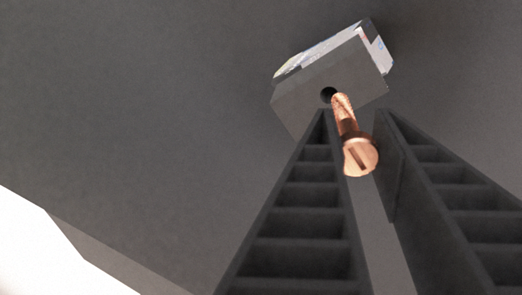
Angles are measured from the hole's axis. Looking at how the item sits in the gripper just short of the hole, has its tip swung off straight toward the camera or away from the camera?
Its tip has swung 3° toward the camera.
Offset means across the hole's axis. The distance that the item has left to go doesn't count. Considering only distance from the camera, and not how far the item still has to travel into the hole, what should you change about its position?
Move it farther from the camera
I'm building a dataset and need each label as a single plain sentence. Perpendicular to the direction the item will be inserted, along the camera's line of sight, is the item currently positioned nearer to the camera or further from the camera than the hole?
It is positioned nearer to the camera.
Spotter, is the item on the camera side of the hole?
Yes
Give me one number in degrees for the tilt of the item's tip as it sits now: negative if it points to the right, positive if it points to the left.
+4°
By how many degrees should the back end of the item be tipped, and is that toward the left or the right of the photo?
4°, toward the left.
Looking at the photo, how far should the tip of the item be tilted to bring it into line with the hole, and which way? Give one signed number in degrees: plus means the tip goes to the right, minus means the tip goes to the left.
4°
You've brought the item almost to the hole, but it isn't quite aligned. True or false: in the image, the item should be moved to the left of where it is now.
True
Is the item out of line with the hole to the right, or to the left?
right
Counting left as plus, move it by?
3.7 mm
